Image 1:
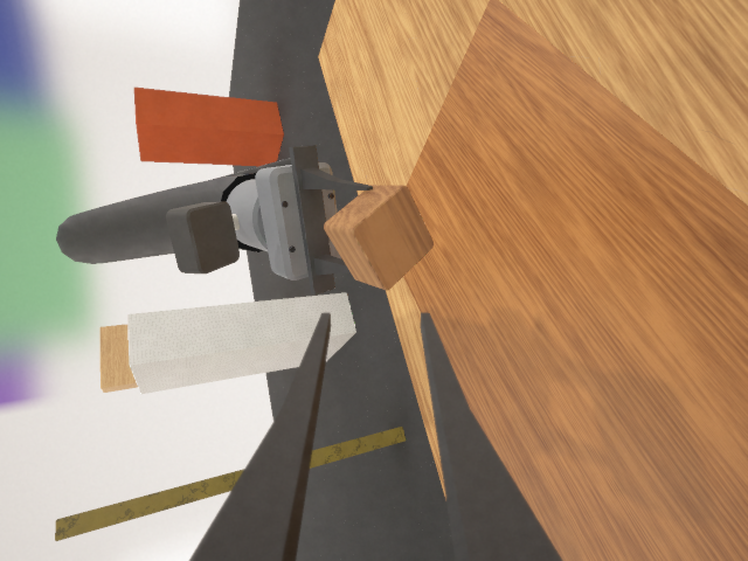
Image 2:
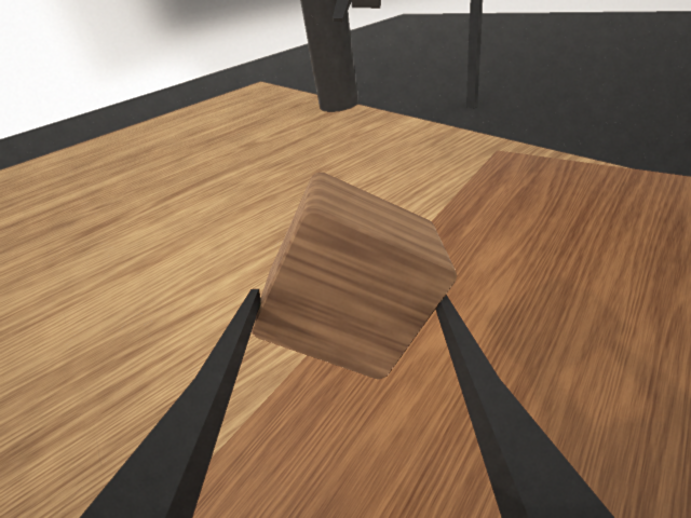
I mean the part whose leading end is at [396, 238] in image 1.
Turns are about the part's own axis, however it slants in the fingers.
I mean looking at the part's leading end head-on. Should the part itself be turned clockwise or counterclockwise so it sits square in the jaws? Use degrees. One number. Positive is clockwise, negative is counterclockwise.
25.3
